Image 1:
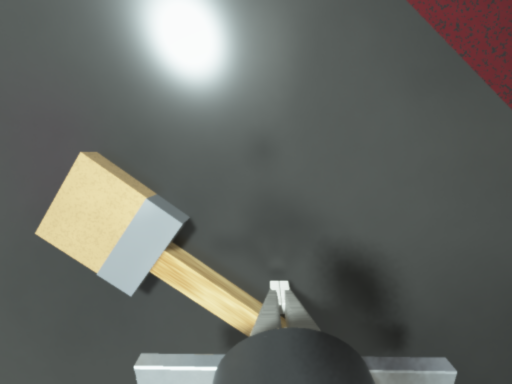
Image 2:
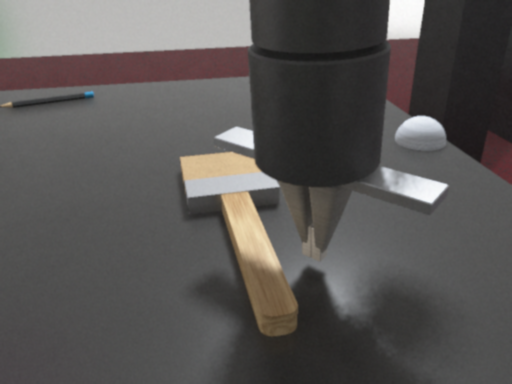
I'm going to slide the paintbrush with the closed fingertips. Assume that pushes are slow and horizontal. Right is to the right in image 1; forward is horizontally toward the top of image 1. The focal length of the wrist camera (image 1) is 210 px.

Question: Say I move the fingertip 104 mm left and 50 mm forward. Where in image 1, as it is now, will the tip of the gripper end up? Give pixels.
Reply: (115, 211)

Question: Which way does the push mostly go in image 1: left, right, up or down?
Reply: left

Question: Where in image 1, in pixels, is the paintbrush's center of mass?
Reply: (159, 255)

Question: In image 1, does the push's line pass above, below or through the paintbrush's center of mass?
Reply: Above it

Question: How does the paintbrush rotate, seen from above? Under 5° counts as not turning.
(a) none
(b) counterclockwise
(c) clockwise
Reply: b
